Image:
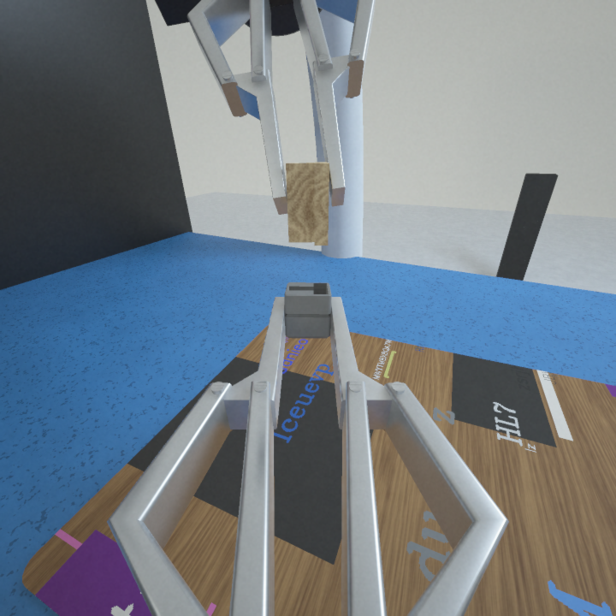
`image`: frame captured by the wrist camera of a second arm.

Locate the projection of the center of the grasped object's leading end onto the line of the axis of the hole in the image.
(308, 242)
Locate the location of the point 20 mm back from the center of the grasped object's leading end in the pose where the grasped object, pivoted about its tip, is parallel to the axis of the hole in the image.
(308, 199)
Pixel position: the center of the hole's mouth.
(308, 288)
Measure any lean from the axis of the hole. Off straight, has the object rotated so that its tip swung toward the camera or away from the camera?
Away from the camera
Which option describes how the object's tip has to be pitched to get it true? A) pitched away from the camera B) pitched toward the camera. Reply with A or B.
B
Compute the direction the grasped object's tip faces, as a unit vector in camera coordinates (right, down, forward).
[0.01, 0.90, 0.44]
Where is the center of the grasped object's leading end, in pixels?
(308, 240)
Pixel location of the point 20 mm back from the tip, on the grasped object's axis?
(307, 199)
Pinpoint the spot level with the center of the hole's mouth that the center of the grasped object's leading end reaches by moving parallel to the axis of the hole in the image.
(308, 285)
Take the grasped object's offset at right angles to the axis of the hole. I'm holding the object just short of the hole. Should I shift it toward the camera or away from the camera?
I should shift it toward the camera.
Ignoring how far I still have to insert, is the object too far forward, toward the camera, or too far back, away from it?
It's too far back.
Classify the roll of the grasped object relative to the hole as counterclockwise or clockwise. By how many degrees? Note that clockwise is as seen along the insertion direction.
0°
